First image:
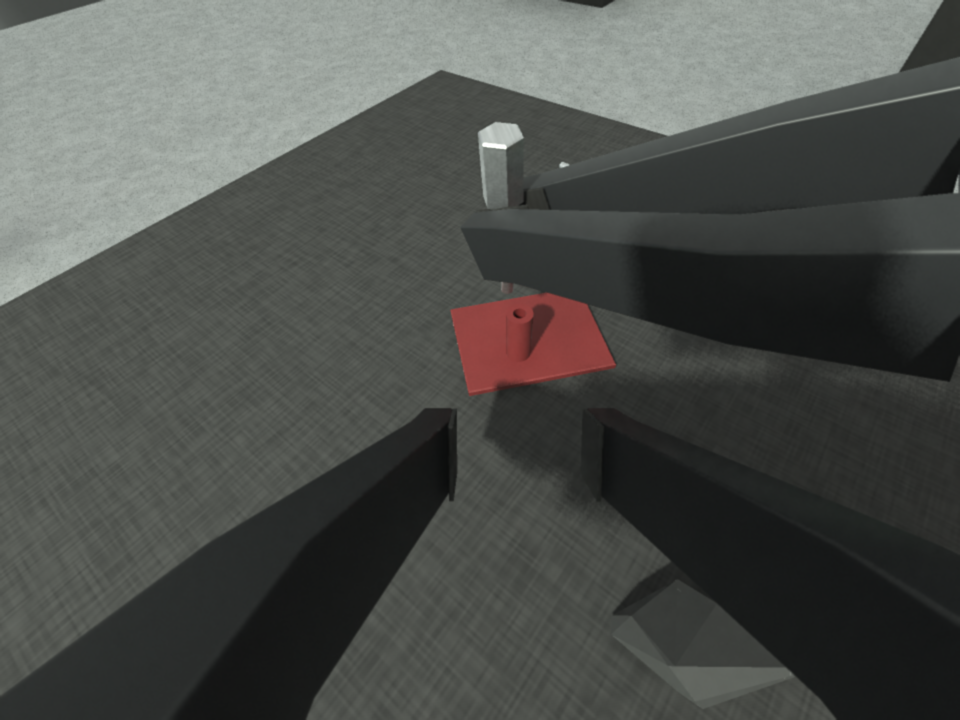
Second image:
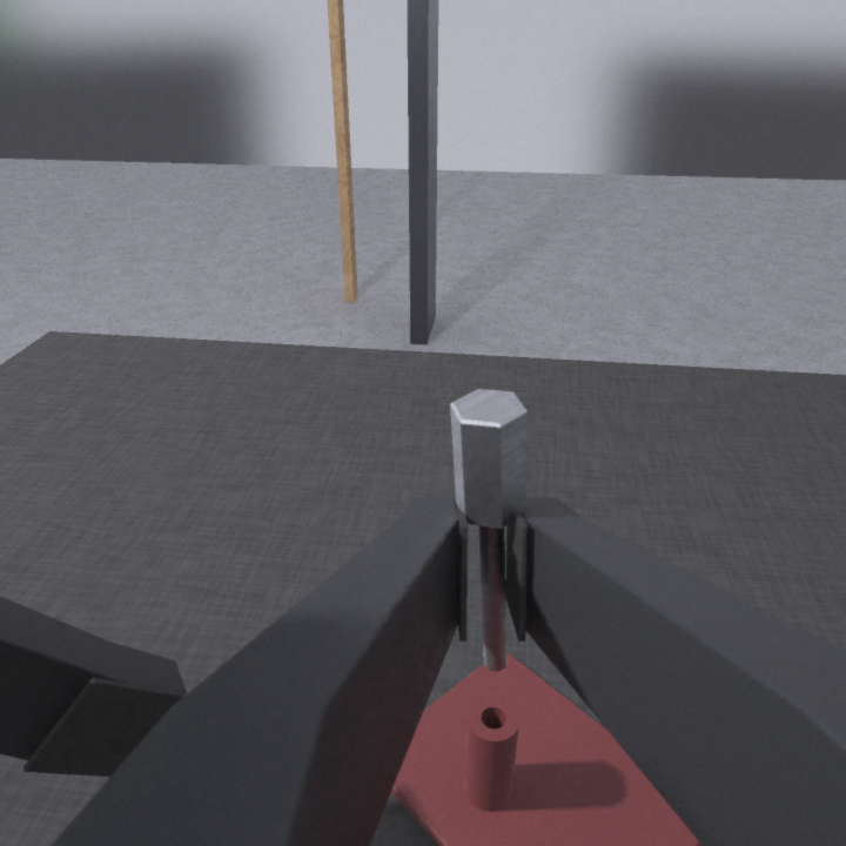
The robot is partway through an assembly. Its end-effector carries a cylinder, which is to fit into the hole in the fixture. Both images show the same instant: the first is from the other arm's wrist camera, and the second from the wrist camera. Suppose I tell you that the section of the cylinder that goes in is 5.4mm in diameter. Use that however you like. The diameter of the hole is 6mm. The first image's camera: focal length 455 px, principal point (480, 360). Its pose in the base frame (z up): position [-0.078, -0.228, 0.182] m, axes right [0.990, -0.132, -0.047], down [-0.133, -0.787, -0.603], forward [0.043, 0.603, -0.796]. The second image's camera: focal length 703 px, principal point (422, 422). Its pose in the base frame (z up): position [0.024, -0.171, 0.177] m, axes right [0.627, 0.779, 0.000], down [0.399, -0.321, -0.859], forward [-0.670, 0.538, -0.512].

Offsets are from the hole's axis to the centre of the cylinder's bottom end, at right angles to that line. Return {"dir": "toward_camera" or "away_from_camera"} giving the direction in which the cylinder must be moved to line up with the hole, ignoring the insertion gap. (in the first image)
{"dir": "toward_camera"}

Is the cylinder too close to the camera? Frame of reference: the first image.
No.

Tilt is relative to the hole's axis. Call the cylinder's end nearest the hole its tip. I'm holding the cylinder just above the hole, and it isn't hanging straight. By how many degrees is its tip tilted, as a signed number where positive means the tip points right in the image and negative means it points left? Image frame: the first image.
2°

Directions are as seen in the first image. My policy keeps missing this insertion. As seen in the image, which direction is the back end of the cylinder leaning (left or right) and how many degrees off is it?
Left, 2 degrees

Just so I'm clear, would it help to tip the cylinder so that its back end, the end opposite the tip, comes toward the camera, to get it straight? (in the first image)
No

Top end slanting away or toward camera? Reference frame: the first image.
toward
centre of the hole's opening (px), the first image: (519, 313)
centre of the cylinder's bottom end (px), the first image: (507, 289)
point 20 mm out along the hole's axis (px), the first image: (520, 280)
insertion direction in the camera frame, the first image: [0.05, 0.60, 0.80]
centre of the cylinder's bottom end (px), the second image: (495, 663)
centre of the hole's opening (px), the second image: (493, 717)
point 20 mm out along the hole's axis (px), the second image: (498, 659)
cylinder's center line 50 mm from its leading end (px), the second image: (490, 493)
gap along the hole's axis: 11.1 mm
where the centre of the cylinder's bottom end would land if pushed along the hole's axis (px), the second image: (493, 694)
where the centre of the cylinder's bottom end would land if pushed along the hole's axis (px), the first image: (507, 307)

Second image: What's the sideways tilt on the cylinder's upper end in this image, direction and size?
Left, 4°

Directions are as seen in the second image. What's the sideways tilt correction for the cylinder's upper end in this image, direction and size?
Right, 4°

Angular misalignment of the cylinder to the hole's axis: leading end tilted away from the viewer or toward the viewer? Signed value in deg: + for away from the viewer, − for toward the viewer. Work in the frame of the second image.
1

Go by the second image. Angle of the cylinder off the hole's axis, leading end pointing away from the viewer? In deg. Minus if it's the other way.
1
